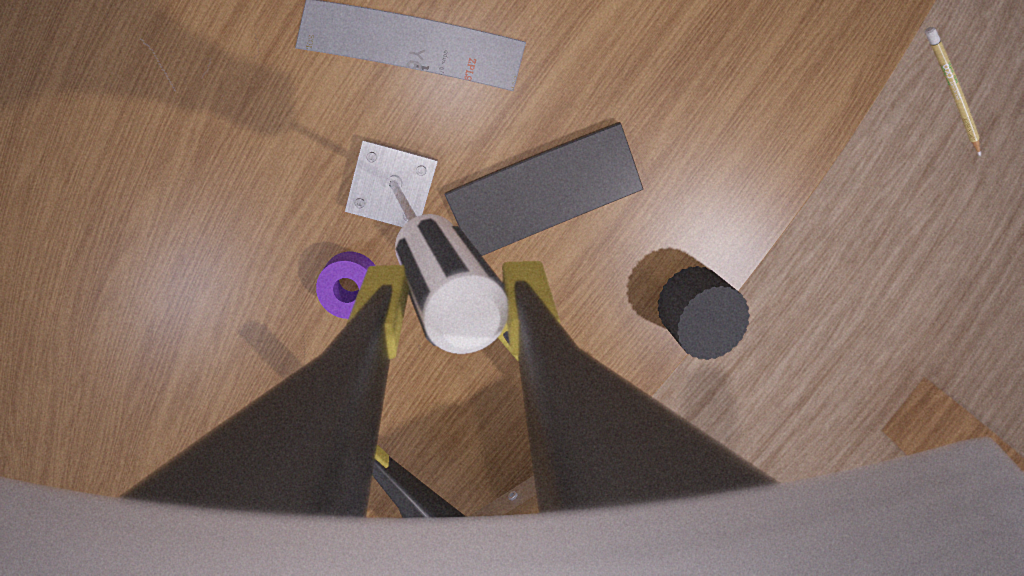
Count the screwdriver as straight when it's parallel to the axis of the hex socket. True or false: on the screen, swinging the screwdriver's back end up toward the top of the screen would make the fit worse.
False
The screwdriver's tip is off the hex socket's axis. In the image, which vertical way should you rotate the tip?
Down
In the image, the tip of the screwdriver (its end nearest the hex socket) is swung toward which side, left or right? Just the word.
left
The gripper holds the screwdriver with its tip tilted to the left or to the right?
The tip is tilted to the left.
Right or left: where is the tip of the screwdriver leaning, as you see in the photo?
left
